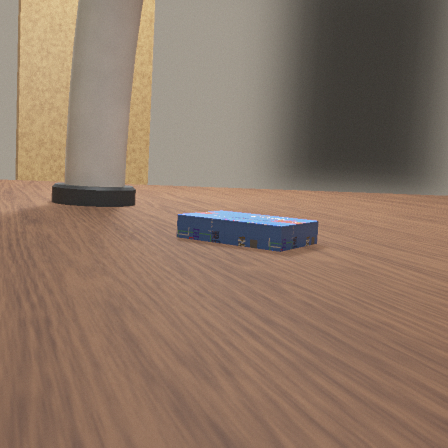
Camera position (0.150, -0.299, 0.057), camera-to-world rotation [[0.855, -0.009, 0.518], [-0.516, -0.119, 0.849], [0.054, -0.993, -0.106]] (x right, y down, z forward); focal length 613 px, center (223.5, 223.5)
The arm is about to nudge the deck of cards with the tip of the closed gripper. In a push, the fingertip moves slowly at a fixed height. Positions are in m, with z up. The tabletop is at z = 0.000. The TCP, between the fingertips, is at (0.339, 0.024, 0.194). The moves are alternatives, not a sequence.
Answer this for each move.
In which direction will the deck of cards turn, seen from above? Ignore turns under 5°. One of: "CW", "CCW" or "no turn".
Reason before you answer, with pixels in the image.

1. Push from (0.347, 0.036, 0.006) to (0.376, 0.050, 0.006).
Center of mass: (247, 229)
Path: (213, 237) to (239, 233)
Looking along the push, its line passes 0.001 m right of the center of mass.
That leaves almost no lever to turn it.
Answer: no turn

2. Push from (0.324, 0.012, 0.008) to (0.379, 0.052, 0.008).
Center of mass: (247, 229)
Path: (198, 240) to (241, 230)
Looking along the push, its line passes 0.001 m left of the center of mass.
That leaves almost no lever to turn it.
Answer: no turn

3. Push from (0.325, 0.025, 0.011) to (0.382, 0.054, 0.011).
Center of mass: (247, 229)
Path: (190, 232) to (244, 225)
The line of the push goes through the center of mass.
That leaves almost no lever to turn it.
Answer: no turn

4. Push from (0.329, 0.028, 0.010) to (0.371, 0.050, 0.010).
Center of mass: (247, 229)
Path: (193, 232) to (234, 227)
Looking along the push, its line passes 0.001 m left of the center of mass.
That leaves almost no lever to turn it.
Answer: no turn

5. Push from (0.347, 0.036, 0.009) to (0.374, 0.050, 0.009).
Center of mass: (247, 229)
Path: (213, 232) to (237, 229)
Looking along the push, its line passes 0.001 m right of the center of mass.
That leaves almost no lever to turn it.
Answer: no turn

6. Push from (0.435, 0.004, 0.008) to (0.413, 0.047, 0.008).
Center of mass: (247, 229)
Path: (350, 237) to (285, 230)
Looking along the push, its line passes 0.018 m right of the center of mass.
Pushing on the right turns it counterclockwise.
Answer: CCW

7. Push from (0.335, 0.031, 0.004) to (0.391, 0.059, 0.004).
Center of mass: (247, 229)
Path: (200, 241) to (250, 234)
The line of the push goes through the center of mass.
That leaves almost no lever to turn it.
Answer: no turn
